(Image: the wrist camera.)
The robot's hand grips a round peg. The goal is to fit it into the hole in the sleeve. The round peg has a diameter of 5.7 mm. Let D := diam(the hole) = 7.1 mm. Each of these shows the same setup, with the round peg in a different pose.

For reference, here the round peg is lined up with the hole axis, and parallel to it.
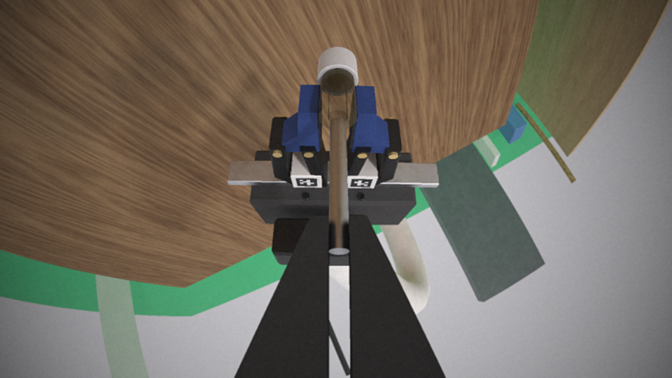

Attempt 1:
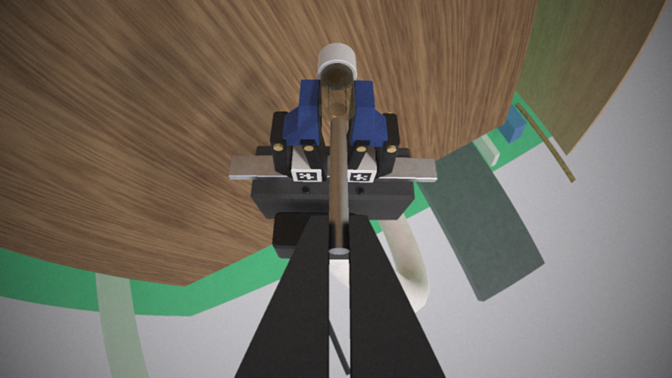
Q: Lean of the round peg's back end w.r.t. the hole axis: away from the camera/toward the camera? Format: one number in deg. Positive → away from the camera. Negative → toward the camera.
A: 0.0
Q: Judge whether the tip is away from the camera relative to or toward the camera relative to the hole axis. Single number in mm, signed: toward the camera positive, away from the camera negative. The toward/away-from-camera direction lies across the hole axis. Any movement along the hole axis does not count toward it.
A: +0.6
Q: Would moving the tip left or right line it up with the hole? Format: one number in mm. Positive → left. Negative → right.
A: +0.3
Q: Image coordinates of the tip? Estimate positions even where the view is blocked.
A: (338, 122)
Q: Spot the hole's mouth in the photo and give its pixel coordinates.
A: (337, 110)
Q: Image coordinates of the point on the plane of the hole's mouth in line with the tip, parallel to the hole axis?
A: (338, 109)
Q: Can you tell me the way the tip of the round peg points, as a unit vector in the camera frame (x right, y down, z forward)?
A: [0.00, -0.86, 0.51]

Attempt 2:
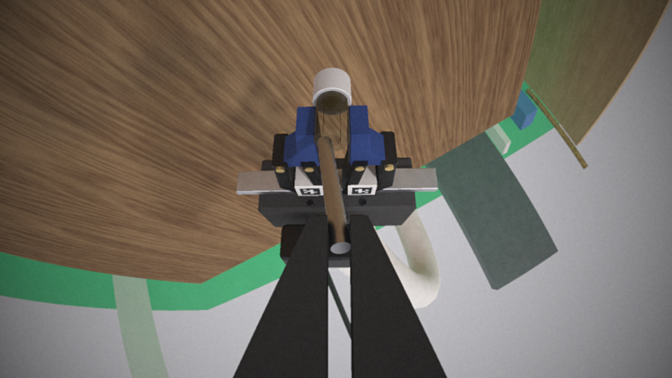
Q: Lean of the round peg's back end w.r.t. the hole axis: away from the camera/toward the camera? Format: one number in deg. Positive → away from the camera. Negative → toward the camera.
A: -16.0
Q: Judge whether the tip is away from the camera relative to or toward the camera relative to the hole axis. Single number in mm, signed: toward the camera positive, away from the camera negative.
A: +2.1
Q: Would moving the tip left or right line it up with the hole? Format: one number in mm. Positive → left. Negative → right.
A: -2.9
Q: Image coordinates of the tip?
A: (324, 142)
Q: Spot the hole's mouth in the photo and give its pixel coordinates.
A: (331, 140)
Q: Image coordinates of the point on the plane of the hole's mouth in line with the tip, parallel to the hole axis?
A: (324, 137)
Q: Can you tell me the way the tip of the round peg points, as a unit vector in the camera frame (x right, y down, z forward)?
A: [-0.12, -0.71, 0.70]

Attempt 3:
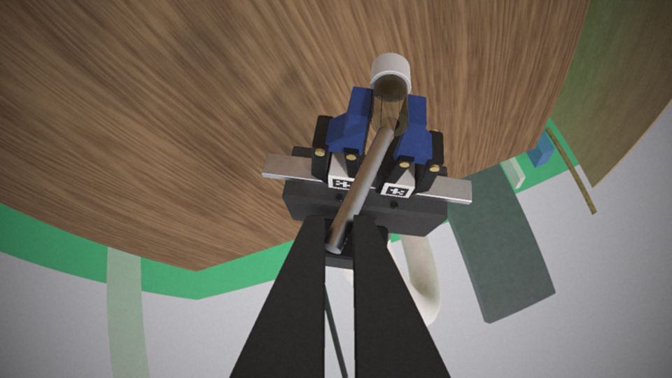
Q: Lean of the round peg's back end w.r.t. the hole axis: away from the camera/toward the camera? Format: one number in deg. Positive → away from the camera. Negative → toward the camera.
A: -2.6
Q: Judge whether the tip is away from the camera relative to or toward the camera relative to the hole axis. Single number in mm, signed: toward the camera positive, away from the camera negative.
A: -0.7
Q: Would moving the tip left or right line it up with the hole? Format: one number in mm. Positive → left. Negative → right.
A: -1.3
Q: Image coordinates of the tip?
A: (386, 131)
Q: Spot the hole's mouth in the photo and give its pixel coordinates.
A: (389, 124)
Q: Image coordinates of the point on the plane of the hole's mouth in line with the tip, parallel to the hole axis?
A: (386, 125)
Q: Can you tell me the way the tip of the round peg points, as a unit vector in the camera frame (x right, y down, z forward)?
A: [0.40, -0.77, 0.49]

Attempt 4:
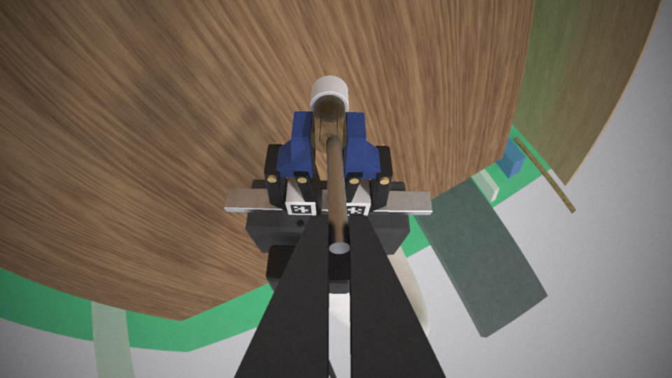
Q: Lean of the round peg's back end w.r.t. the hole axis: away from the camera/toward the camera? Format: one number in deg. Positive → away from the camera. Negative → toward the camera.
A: -6.1
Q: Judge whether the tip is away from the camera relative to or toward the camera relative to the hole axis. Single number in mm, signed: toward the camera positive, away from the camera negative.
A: +0.1
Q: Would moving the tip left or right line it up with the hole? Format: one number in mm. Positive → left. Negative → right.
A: +2.0
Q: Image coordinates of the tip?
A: (333, 141)
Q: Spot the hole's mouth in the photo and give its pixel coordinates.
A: (328, 140)
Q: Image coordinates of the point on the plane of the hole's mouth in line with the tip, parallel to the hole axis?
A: (333, 140)
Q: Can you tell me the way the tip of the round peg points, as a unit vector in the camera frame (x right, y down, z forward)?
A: [-0.04, -0.71, 0.70]

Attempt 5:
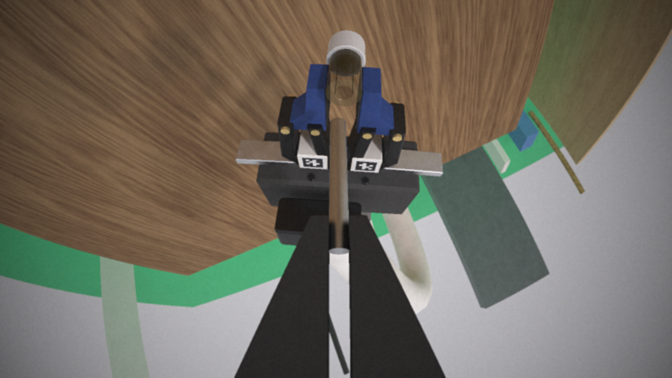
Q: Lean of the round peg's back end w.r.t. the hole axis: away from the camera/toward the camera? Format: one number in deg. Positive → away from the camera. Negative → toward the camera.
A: -0.2
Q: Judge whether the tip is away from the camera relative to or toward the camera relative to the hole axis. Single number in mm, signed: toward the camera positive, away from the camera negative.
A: -2.5
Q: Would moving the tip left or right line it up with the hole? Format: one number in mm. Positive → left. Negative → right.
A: -1.4
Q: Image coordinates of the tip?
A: (338, 122)
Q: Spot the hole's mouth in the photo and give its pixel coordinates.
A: (343, 93)
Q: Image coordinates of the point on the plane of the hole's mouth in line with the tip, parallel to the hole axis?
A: (339, 97)
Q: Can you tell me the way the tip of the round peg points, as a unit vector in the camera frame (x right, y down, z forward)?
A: [0.00, -0.86, 0.51]

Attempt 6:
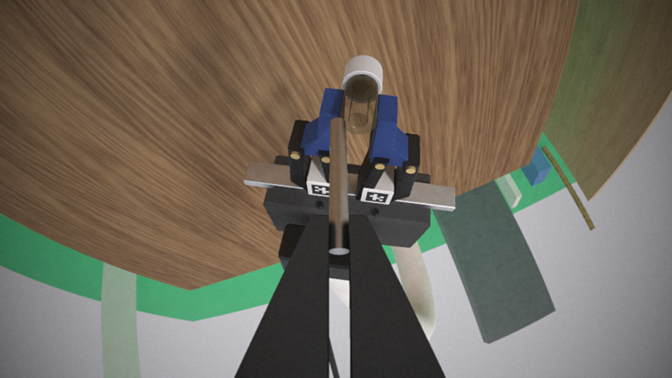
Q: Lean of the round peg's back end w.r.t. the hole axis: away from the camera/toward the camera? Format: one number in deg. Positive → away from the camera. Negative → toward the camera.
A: +4.4
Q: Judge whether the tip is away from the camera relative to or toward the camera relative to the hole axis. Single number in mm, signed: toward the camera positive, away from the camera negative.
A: +0.1
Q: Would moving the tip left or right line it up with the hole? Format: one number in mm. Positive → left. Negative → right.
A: -7.0
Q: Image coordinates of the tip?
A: (338, 122)
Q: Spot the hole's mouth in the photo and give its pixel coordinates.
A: (357, 120)
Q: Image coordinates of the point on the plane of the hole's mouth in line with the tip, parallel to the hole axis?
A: (339, 117)
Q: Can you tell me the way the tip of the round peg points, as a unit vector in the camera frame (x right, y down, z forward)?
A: [0.00, -0.86, 0.51]

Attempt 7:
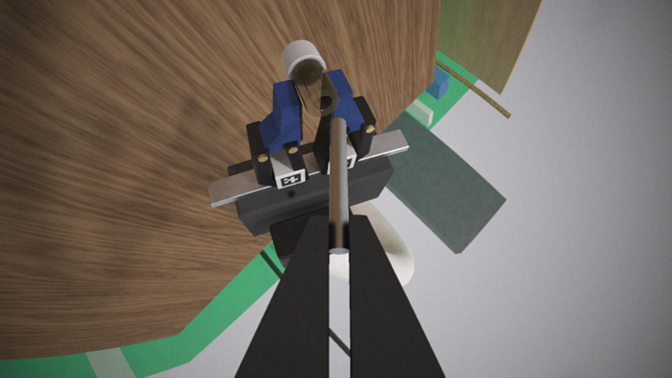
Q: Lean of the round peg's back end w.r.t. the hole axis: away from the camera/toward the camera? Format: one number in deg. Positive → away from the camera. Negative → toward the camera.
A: -7.2
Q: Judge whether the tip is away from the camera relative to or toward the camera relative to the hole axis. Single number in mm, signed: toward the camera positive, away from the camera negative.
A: -0.8
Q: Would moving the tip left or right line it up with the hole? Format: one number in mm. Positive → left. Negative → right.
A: +1.5
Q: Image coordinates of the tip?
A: (338, 122)
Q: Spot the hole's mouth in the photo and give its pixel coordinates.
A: (323, 103)
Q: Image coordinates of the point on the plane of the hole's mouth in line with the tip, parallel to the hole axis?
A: (327, 102)
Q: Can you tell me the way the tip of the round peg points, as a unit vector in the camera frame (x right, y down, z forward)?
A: [0.00, -0.86, 0.51]
